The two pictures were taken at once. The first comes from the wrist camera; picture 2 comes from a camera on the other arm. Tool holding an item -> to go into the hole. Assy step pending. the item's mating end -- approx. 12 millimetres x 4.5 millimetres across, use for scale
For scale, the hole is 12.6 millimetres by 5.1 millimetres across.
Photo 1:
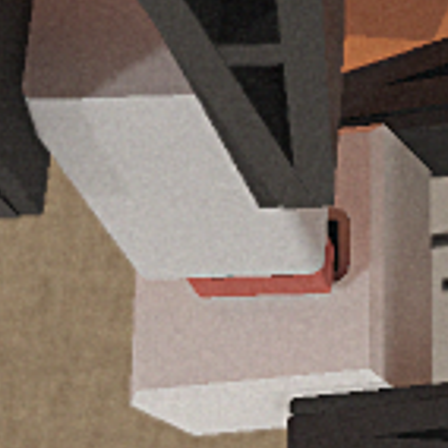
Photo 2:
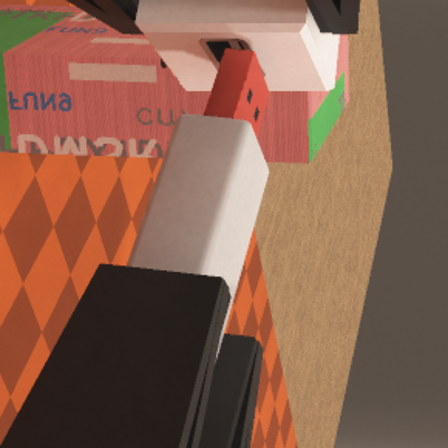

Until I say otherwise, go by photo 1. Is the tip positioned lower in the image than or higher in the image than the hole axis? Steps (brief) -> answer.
Tip at (266, 272), hole at (273, 251)
Gap along the axis ≈ 2.0 mm
Pushed straight in, it lands at (274, 278)
Its miss has a component of 27.1 px down in the image
Scale that way ≈ 10.7 px/mm
Offset = 27.1 / 10.7 = 2.5 mm
Final answer: Lower
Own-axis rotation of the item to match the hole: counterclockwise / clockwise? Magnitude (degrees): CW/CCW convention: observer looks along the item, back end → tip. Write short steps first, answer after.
Across its tip, its midline runs from (200, 275) to (333, 270)
Matched to the hole, that would run from (200, 276) to (333, 269)
So it's rolled about 1° clockwise
Final answer: Counterclockwise, 1 deg
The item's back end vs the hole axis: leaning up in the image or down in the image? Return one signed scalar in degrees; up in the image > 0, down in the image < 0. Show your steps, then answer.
Tip at (266, 272)
30 mm back along its center line: (183, 134)
If it were straight, that would be at (128, 176)
The difference has a component of 41.9 px up in the image
At about 12.31 px/mm, that's 41.9 / 12.31 = 3.4 mm
Its back end leans asin(3.4 / 30) = 7° that way, so its tip points down in the image
Final answer: 7
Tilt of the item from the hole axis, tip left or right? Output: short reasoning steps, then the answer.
Tip at (266, 272)
30 mm back along its center line: (183, 134)
If it were straight, that would be at (128, 176)
The difference has a component of 48.5 px right
At about 12.21 px/mm, that's 48.5 / 12.21 = 4.0 mm
Its back end leans asin(4.0 / 30) = 8° that way, so its tip points left
Final answer: Left
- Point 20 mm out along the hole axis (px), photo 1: (187, 189)
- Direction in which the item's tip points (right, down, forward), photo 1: [0.02, 0.45, 0.89]
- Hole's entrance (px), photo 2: (233, 58)
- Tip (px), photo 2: (248, 70)
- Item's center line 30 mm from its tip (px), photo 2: (188, 262)
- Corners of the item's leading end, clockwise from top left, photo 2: (224, 46), (255, 50), (270, 92), (241, 89)
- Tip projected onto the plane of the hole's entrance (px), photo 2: (249, 58)
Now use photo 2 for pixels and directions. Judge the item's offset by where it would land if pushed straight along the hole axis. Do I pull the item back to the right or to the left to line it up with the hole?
left
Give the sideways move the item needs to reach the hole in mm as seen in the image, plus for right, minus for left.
-2.4 mm
